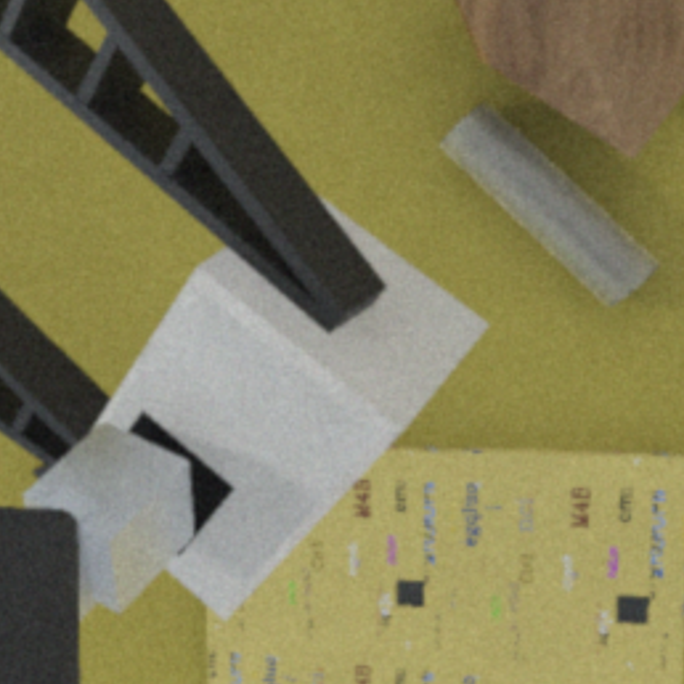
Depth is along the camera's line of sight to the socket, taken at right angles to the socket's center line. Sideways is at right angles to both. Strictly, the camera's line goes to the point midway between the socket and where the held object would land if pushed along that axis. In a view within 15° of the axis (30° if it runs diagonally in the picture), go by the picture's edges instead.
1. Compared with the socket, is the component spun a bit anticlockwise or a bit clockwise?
anticlockwise
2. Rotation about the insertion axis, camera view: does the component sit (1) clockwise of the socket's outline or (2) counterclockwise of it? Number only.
2
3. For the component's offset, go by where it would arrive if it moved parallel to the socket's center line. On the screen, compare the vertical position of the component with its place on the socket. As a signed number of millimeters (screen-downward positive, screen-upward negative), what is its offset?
-1.6 mm
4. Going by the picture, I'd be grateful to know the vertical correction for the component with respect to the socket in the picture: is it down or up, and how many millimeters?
Down, 1.6 mm
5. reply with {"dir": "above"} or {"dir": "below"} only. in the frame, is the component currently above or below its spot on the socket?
{"dir": "above"}
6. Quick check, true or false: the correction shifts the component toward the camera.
False
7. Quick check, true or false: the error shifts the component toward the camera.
True
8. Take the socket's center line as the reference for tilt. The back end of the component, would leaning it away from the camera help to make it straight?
No
